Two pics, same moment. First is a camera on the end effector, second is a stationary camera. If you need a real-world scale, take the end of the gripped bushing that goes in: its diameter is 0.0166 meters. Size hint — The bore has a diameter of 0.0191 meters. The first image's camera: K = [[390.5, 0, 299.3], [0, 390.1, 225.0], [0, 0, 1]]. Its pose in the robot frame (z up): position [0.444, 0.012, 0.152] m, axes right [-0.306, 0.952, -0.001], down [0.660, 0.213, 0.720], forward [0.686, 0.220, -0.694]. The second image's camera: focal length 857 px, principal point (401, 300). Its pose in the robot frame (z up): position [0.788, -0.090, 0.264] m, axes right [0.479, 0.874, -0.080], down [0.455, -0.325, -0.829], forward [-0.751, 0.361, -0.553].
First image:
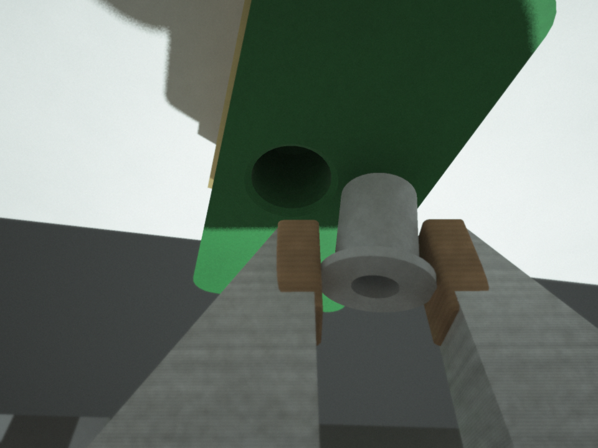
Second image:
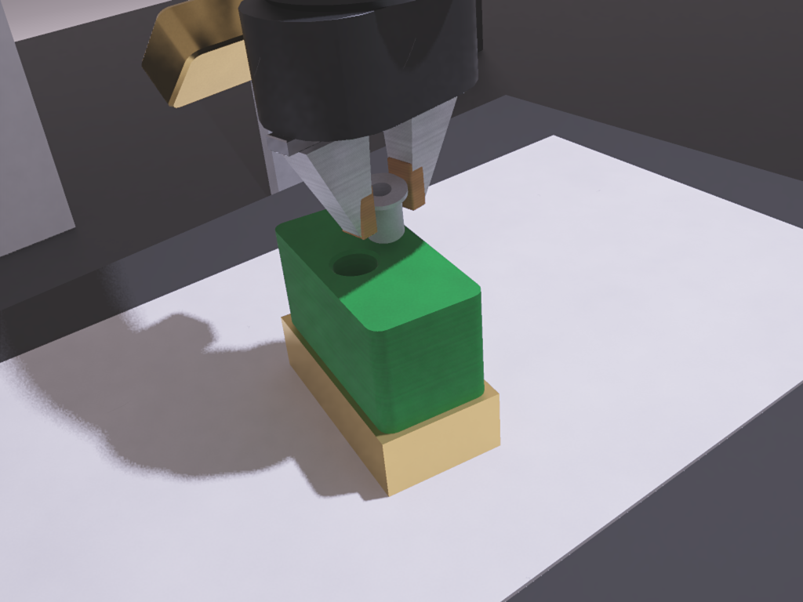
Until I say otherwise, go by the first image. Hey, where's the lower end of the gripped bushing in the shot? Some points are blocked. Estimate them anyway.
(378, 198)

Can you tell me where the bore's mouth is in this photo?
(291, 183)

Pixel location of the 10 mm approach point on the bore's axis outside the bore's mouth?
(290, 213)

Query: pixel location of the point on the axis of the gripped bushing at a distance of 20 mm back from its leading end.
(375, 276)

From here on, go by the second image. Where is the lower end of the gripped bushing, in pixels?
(385, 230)

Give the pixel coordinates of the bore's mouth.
(354, 262)

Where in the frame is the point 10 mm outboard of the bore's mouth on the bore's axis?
(352, 241)

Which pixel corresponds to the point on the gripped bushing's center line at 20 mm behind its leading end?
(380, 193)

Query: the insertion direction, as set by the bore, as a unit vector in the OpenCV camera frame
[0.08, 0.83, 0.55]

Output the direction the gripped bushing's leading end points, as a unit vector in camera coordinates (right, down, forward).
[0.08, 0.70, 0.71]

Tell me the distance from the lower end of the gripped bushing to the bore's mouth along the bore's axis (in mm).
5.9 mm

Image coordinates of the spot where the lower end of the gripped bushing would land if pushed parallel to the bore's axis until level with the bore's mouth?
(386, 242)

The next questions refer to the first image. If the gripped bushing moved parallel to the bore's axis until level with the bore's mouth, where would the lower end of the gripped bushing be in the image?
(374, 181)

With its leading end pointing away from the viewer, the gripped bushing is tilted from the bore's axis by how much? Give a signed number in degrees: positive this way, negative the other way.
-7

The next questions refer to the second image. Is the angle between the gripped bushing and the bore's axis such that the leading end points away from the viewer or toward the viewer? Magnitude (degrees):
Away, 11 degrees

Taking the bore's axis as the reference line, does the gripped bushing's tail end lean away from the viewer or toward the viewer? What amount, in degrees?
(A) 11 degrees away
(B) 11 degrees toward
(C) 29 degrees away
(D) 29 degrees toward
B

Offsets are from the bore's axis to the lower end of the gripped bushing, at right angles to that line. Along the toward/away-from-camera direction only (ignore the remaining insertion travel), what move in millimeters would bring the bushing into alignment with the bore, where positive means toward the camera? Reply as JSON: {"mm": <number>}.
{"mm": 13.4}

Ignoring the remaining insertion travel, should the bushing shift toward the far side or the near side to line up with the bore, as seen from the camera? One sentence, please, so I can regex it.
It should shift toward the near side.
